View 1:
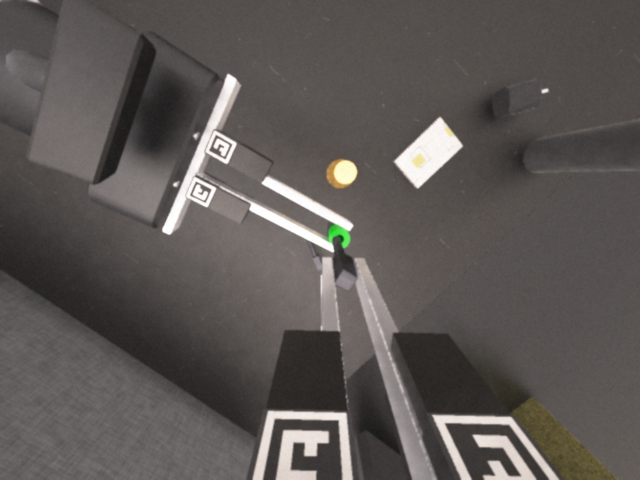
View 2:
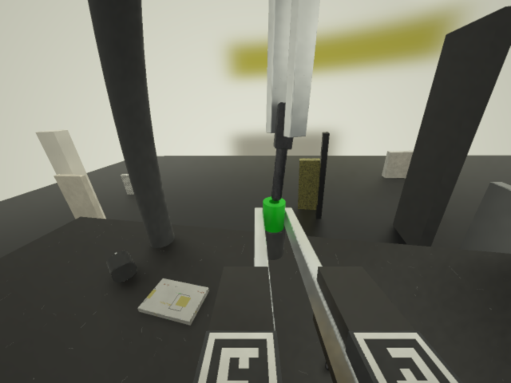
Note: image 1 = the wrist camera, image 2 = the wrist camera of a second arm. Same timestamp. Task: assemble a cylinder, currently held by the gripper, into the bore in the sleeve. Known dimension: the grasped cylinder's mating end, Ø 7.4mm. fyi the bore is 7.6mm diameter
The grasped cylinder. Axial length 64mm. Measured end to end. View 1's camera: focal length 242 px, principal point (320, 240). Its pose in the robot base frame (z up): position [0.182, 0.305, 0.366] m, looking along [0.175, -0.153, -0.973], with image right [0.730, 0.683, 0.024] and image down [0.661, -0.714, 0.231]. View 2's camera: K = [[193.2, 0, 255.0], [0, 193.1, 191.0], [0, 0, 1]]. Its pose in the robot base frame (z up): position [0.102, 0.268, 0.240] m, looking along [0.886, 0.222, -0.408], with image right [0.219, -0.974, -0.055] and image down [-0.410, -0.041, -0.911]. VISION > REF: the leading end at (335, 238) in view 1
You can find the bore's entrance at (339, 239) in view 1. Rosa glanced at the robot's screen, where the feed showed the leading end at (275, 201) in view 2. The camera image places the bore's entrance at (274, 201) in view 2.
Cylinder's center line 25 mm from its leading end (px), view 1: (338, 251)
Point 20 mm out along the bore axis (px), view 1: (341, 246)
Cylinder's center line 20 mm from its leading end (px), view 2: (279, 173)
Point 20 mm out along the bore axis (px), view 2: (275, 175)
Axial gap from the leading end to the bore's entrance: 2 mm
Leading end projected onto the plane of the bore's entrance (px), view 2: (275, 203)
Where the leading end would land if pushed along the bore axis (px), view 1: (335, 237)
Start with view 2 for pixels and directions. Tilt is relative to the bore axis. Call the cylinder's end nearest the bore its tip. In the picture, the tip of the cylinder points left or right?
left
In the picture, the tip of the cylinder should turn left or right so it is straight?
right
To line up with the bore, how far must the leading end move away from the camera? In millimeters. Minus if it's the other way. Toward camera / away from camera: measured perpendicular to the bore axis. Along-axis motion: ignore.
3
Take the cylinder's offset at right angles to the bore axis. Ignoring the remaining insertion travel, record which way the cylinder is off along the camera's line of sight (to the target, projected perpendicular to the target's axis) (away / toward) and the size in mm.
Toward, 3 mm
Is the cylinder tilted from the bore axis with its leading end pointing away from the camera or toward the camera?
Toward
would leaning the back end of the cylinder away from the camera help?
no
